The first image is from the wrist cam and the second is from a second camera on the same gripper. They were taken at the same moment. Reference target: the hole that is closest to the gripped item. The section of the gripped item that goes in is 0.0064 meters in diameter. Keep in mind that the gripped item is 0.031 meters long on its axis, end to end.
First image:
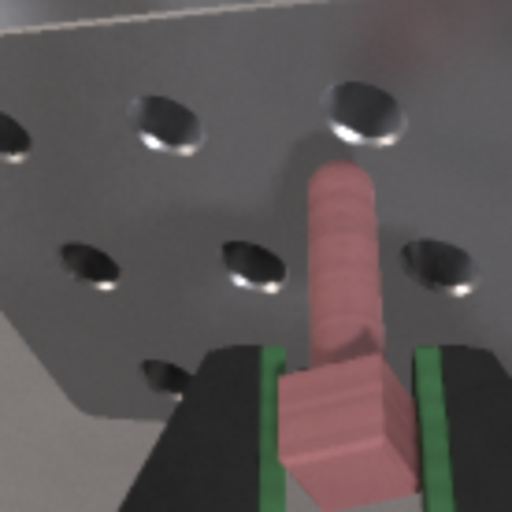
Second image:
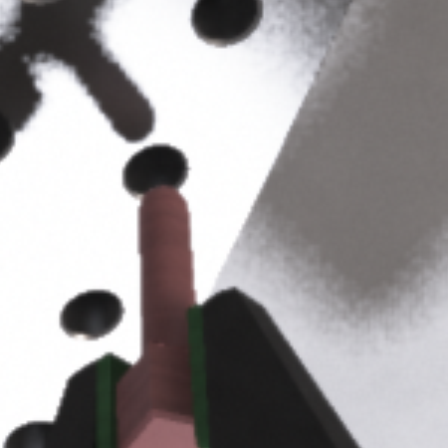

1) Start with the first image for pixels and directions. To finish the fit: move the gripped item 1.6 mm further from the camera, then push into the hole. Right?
Not yet. That move goes the wrong way. Swing the gripped item's tail end 17.1 degrees to the left and 4.3 degrees further from the camera, pivoting on its leading end. Move the gripped item 1.6 mm nearer to the camera. Then slide it straight in.
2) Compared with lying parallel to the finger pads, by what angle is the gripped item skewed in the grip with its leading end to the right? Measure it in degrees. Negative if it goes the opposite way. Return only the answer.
0.0
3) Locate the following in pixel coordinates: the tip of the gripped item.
[339, 167]
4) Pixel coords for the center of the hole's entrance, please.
[362, 114]
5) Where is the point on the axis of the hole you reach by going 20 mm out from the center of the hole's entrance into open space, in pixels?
[304, 282]
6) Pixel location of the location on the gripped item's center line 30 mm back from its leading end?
[352, 472]
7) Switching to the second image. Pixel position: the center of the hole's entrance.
[155, 173]
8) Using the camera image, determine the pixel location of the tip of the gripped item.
[162, 192]
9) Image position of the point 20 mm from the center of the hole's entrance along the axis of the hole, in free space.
[200, 283]
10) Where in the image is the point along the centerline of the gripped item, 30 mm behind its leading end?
[174, 437]
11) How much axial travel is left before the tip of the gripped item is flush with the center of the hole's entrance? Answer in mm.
5.8 mm
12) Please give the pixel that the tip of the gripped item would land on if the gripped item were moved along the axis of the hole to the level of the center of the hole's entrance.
[151, 163]
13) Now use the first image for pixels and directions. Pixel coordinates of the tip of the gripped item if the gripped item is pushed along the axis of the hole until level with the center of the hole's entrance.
[355, 122]
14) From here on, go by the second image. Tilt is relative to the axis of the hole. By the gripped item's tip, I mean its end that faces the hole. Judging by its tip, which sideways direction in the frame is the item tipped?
Right
